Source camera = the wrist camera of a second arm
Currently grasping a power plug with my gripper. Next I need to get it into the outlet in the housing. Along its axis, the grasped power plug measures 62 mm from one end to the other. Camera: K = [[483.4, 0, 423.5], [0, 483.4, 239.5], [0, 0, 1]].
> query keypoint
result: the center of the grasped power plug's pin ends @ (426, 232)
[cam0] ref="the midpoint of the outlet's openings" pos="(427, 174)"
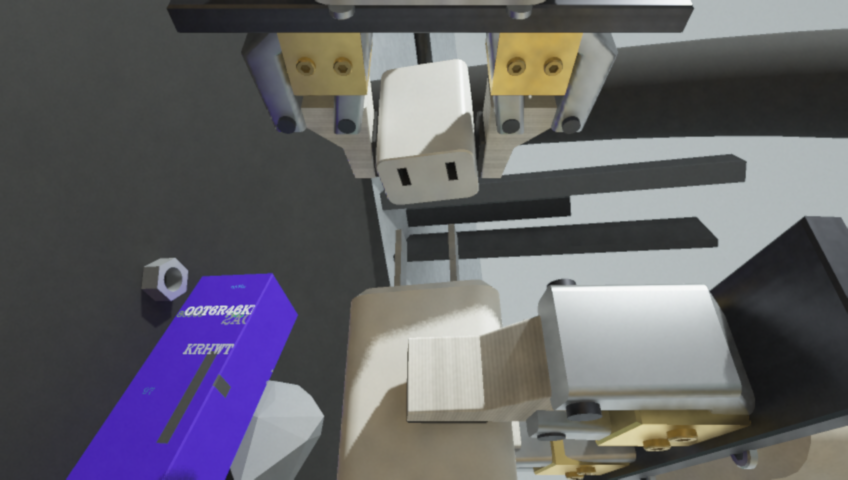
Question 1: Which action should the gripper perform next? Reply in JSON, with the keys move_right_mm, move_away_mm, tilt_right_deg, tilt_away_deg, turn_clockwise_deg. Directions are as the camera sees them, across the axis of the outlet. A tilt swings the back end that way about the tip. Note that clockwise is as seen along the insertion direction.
{"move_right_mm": 0.4, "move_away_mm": -0.1, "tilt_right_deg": 0, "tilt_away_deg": 0, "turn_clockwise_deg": 0}
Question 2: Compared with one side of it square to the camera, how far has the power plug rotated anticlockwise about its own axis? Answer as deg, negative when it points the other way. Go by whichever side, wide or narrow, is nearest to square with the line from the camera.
9.4
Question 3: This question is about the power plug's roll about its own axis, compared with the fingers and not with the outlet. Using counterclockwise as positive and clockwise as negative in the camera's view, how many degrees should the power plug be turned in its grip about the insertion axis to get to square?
-14.0°
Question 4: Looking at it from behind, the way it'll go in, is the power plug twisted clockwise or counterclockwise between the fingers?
counterclockwise
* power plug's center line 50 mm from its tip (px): (429, 454)
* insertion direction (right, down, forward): [-0.01, -0.85, 0.53]
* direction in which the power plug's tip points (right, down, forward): [-0.01, -0.85, 0.53]
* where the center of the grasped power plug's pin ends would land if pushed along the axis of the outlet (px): (426, 174)
